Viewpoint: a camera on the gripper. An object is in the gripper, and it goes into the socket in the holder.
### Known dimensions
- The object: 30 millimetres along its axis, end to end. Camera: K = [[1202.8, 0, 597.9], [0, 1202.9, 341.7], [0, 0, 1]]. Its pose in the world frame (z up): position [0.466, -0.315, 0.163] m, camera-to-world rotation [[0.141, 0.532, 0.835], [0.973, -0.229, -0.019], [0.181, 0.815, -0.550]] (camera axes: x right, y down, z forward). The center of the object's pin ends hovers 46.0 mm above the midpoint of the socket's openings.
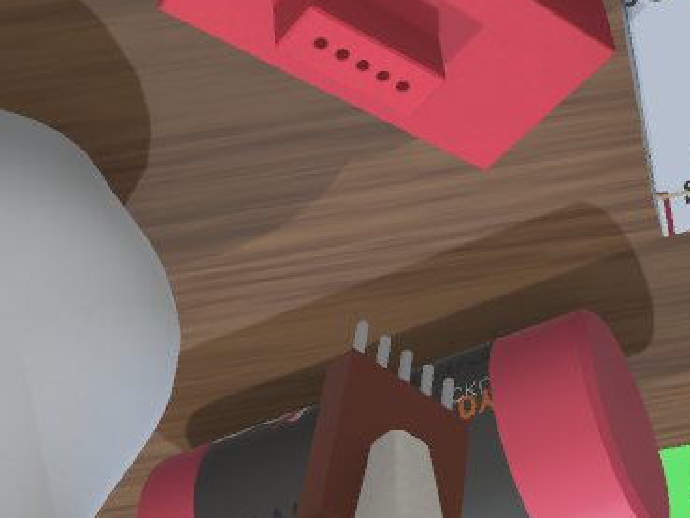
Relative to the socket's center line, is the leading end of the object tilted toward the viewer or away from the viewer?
away
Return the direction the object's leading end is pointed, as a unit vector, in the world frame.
[0.20, 0.15, -0.97]
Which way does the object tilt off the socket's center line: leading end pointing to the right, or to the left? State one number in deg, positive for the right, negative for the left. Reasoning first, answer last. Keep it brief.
Leading end at (407, 353)
10 mm back along its center line: (398, 414)
If it were straight, that would be at (415, 421)
The difference has a component of 16.0 px to the left
At about 8.45 px/mm, that's 16.0 / 8.45 = 1.9 mm
Its tail end leans asin(1.9 / 10) = 11° that way, so its leading end points to the right
Final answer: 11
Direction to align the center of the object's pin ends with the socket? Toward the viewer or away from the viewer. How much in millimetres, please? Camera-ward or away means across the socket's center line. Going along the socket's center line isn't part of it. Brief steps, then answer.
Leading end at (407, 353), socket at (363, 66)
Gap along the axis ≈ 46.0 mm
Pushed straight in, it lands at (377, 95)
Its miss has a component of 30.4 px away from the viewer
Scale that way ≈ 5.21 px/mm
Offset = 30.4 / 5.21 = 5.8 mm
Final answer: toward, 5.8 mm
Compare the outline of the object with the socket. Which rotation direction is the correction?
Counterclockwise
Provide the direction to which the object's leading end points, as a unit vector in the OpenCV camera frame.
[0.00, -0.71, 0.70]
